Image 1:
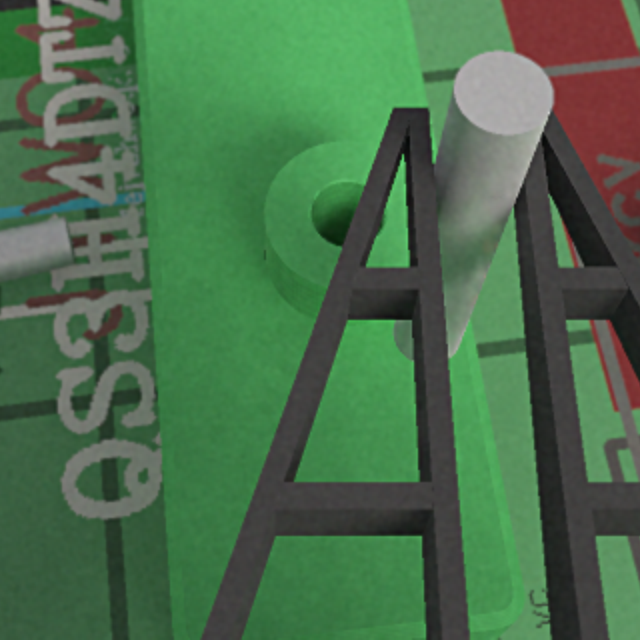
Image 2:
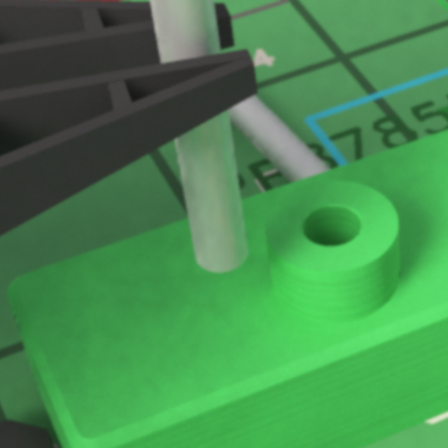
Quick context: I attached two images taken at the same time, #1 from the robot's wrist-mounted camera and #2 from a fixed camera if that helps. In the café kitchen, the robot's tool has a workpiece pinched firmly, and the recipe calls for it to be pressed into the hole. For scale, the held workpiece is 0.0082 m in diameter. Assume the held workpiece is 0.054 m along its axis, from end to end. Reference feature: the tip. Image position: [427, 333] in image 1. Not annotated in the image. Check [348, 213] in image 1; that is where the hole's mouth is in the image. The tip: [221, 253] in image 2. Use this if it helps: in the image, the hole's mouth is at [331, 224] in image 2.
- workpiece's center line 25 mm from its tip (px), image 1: [455, 244]
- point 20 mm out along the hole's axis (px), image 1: [355, 138]
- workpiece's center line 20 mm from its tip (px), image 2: [206, 158]
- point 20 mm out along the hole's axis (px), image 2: [324, 133]
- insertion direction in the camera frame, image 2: [0.01, 0.69, 0.72]
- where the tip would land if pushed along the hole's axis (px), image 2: [227, 291]
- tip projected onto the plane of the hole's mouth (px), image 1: [420, 358]

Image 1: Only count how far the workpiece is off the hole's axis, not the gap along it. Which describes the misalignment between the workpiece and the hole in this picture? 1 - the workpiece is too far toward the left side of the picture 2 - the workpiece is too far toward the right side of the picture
2

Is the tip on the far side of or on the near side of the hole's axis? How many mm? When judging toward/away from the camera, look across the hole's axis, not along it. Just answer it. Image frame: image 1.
19 mm to the near side

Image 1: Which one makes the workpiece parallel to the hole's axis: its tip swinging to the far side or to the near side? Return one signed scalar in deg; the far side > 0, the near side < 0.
+0.2

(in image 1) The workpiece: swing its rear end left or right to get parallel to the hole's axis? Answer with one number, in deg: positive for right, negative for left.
-0.9

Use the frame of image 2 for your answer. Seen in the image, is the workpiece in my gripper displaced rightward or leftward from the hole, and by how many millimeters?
Leftward, 18 mm

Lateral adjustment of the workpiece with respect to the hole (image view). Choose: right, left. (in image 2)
Right

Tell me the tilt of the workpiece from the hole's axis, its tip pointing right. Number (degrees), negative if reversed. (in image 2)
-0.3
